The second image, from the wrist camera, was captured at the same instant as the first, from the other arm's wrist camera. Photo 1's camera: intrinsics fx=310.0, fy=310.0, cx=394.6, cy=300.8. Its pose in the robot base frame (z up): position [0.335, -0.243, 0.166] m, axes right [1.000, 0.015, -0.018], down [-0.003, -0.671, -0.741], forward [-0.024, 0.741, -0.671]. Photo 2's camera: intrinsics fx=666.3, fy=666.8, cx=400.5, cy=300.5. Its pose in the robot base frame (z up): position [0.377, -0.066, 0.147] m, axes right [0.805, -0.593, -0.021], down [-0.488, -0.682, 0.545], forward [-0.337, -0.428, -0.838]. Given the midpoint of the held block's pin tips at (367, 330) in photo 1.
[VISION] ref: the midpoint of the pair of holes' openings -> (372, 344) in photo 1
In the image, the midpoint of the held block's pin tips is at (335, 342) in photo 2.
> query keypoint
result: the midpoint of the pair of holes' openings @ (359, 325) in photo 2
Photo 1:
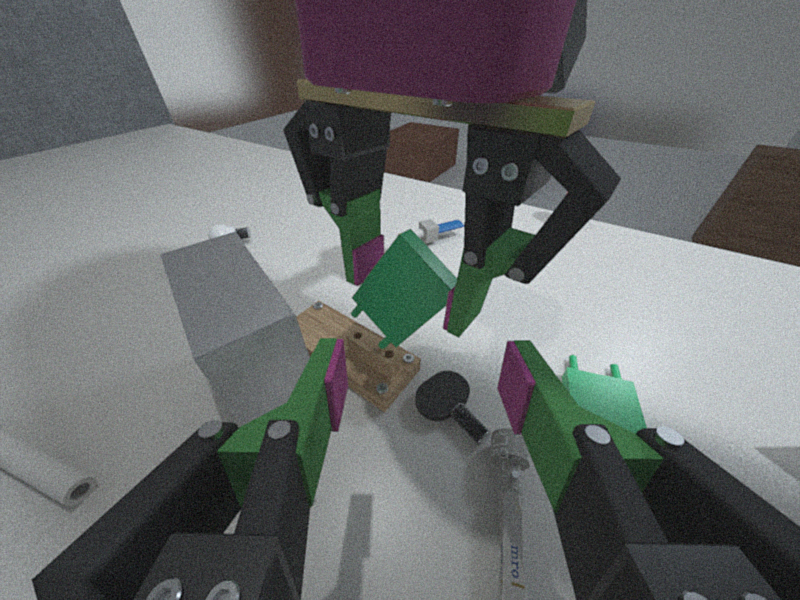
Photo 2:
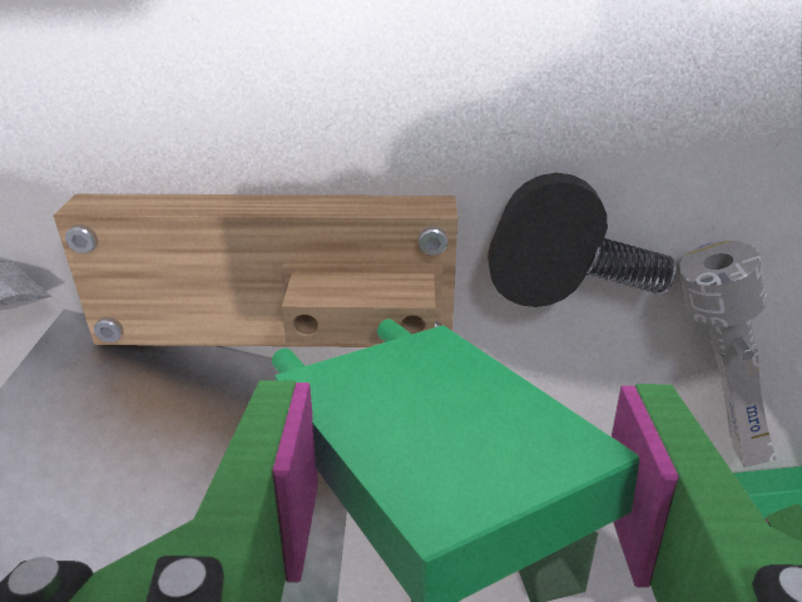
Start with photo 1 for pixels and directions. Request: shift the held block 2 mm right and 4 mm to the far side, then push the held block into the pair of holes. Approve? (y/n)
No. That move goes the wrong way. Tilt the held block's tail end 28° left and 16° to the far side, pivoting on its tip. Shift the held block 2 mm right and 4 mm to the near side. Then slide it straight in.

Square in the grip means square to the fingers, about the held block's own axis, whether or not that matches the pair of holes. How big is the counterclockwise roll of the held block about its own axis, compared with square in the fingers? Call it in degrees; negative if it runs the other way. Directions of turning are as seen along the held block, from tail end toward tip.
3
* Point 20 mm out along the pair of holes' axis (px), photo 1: (370, 320)
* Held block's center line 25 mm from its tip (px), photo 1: (388, 308)
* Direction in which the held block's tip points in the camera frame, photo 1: [-0.49, 0.51, 0.71]
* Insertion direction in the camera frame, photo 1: [0.02, 0.74, 0.67]
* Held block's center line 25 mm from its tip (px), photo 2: (393, 396)
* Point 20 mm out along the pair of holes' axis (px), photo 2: (351, 385)
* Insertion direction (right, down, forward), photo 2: [0.02, -0.54, 0.84]
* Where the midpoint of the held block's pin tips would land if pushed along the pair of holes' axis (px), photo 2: (339, 320)
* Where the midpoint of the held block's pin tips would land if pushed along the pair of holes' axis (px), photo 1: (368, 339)

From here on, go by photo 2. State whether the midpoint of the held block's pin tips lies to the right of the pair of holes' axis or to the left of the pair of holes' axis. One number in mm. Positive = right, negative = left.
-4

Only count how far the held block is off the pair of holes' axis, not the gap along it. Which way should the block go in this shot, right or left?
It should go right.

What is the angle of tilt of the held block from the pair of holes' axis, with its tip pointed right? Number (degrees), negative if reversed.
-28

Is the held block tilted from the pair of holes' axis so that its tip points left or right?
Left
